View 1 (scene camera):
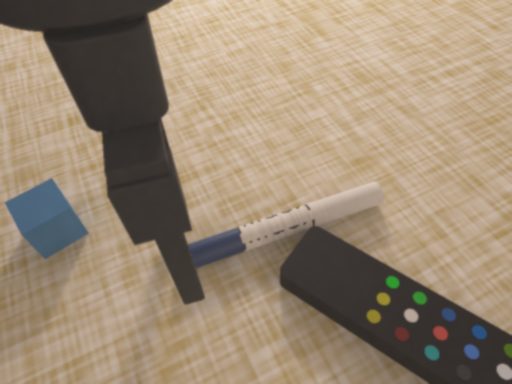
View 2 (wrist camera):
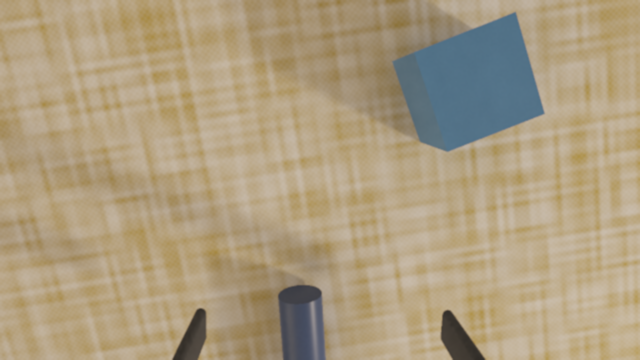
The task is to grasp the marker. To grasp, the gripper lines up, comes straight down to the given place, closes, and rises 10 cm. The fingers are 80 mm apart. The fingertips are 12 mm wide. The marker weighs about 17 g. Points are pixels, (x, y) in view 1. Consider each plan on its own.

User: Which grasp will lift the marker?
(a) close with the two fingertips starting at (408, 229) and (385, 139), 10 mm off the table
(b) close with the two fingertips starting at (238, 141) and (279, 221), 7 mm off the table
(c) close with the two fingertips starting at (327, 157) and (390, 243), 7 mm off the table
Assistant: (c)

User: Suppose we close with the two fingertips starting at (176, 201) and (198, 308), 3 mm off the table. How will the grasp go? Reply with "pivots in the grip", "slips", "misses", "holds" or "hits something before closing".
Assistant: holds
